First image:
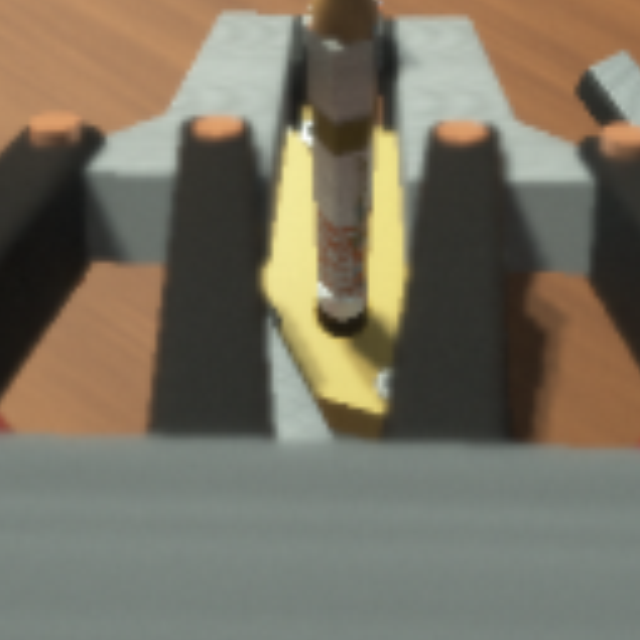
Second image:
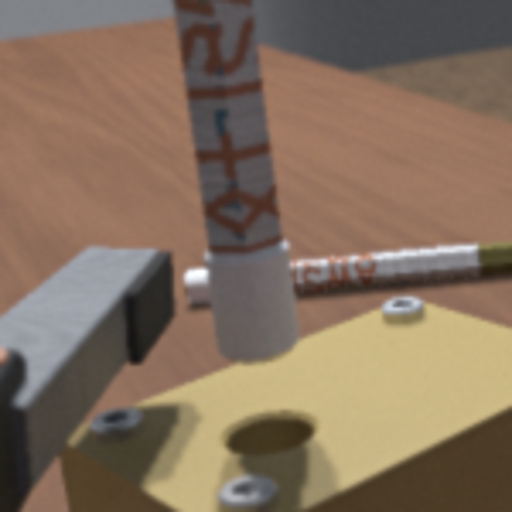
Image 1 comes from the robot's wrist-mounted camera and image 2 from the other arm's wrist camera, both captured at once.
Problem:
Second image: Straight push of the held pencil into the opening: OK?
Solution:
Yes. It's lined up and straight, so slide it straight in.
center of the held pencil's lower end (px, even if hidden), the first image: (343, 295)
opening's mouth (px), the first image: (343, 310)
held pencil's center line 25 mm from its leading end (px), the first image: (343, 255)
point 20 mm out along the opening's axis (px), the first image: (343, 281)
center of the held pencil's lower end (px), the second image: (259, 351)
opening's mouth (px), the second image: (269, 432)
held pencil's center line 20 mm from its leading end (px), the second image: (237, 185)
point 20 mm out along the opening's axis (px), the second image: (248, 271)
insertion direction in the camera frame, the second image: [0.08, 0.97, 0.25]
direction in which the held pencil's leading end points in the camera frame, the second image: [0.08, 0.97, 0.25]
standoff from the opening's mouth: 10.1 mm
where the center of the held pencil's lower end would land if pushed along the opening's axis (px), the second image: (270, 431)
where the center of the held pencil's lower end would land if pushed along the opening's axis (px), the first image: (343, 309)
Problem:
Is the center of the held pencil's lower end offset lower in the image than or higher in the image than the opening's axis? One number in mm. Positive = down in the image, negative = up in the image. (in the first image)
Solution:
-0.2
